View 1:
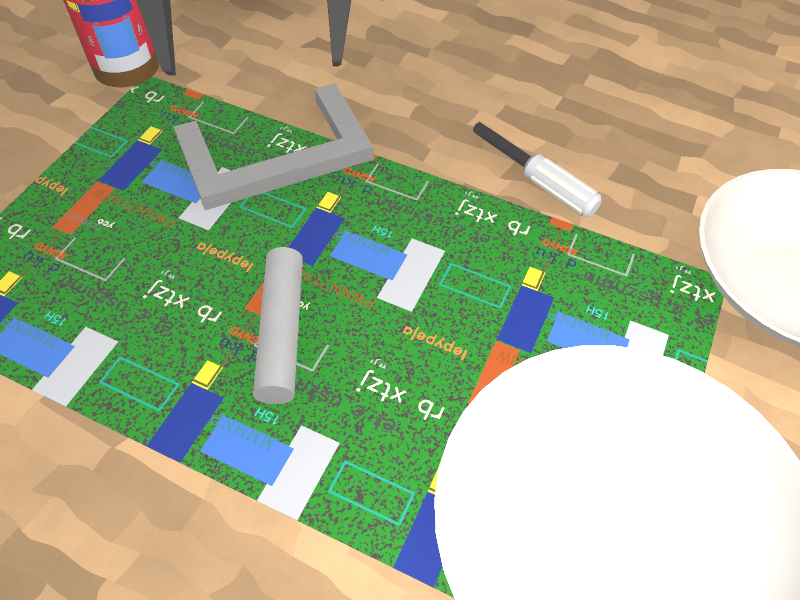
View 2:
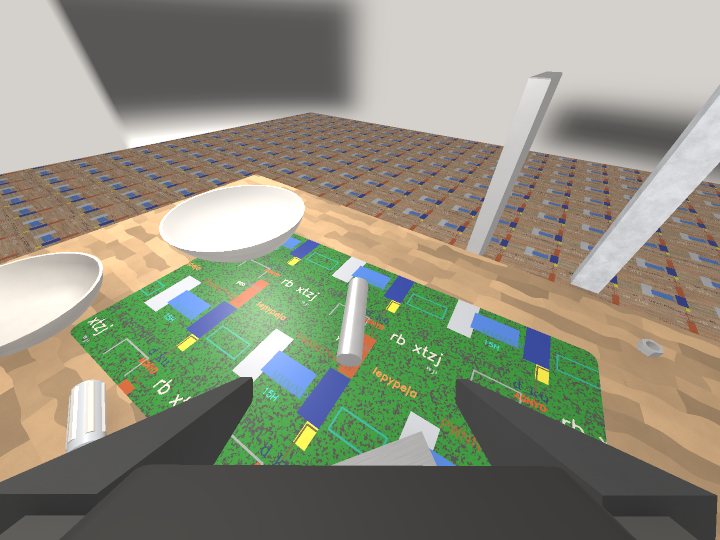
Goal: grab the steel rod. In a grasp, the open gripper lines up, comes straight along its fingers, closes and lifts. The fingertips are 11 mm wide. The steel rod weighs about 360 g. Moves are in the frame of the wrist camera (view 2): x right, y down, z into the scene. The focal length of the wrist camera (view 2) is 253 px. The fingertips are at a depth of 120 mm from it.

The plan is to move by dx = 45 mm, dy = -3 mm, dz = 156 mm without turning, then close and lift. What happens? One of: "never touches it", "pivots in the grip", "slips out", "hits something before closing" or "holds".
hits something before closing
